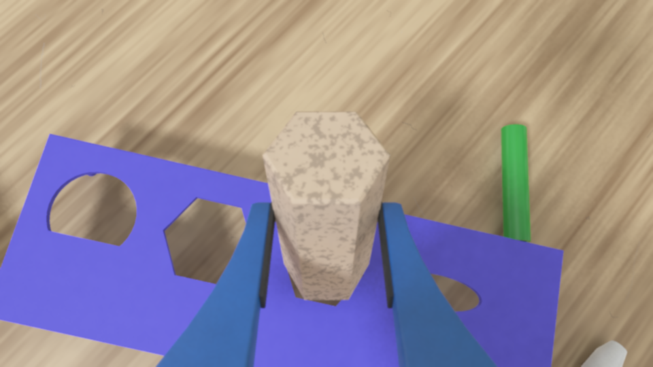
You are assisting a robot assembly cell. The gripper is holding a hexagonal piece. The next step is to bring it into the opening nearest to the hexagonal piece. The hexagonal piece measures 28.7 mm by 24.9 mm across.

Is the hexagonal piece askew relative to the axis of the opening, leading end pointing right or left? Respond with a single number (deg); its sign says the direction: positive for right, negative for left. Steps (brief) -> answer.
Leading end at [326, 264]
50 mm back along its center line: [326, 191]
If it were straight, that would be at [340, 253]
The difference has a component of 13.3 px left
At about 4.04 px/mm, that's 13.3 / 4.04 = 3.3 mm
Its tail end leans asin(3.3 / 50) = 4° that way, so its leading end points right
Final answer: +4
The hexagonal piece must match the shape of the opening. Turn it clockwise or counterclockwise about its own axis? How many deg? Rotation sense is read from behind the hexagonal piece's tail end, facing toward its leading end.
clockwise, 12°
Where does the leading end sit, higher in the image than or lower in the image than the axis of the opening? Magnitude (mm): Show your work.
Leading end at [326, 264], opening at [323, 266]
Gap along the axis ≈ 12.4 mm
Pushed straight in, it lands at [324, 266]
Its miss has a component of 0.3 px toward the bottom of the picture
Scale that way ≈ 2.79 px/mm
Offset = 0.3 / 2.79 = 0.1 mm
Final answer: lower, 0.1 mm
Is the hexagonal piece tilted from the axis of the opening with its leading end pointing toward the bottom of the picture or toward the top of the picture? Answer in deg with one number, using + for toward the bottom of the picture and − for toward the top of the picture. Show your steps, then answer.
Leading end at [326, 264]
50 mm back along its center line: [326, 191]
If it were straight, that would be at [340, 253]
The difference has a component of 63.5 px toward the top of the picture
At about 4.03 px/mm, that's 63.5 / 4.03 = 15.8 mm
Its tail end leans asin(15.8 / 50) = 18° that way, so its leading end points toward the bottom of the picture
Final answer: +18
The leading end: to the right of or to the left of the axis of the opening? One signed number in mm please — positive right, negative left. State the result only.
+0.2
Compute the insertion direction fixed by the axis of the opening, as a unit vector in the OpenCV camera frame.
[-0.07, 0.21, 0.97]
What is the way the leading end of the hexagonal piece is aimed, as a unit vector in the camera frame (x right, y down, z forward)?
[0.00, 0.51, 0.86]
